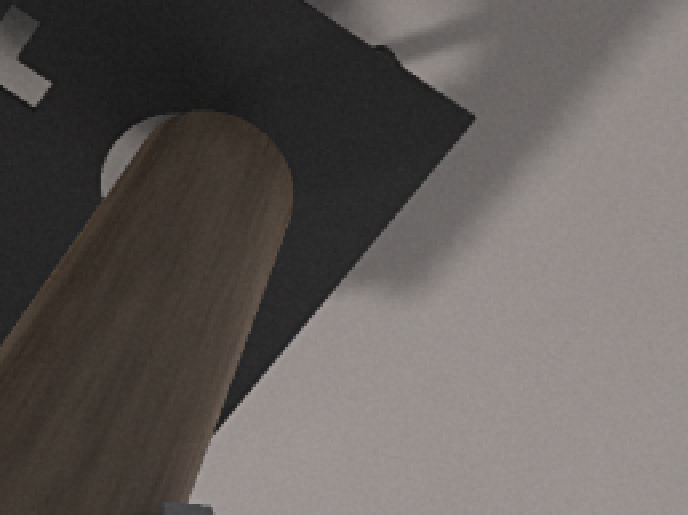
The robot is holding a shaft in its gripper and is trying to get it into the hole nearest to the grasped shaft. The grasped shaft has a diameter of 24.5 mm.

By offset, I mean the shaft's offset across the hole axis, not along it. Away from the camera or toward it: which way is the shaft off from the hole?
toward

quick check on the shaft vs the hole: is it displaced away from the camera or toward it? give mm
toward the camera, 4 mm

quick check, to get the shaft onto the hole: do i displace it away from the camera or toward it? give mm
away from the camera, 4 mm

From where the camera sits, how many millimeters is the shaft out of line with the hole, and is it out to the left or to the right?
6 mm, to the right

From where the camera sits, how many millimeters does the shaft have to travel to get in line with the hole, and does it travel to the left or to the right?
6 mm, to the left

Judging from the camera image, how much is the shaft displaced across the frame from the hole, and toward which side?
6 mm toward the right

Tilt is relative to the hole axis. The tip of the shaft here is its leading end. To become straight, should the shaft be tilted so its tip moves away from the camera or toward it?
It should be tilted so its tip moves toward the camera.

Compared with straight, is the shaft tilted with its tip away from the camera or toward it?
It's tilted with its tip away from the camera.

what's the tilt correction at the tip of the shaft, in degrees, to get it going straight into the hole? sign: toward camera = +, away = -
+4°

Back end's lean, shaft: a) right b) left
b

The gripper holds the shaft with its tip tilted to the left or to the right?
The tip is tilted to the right.
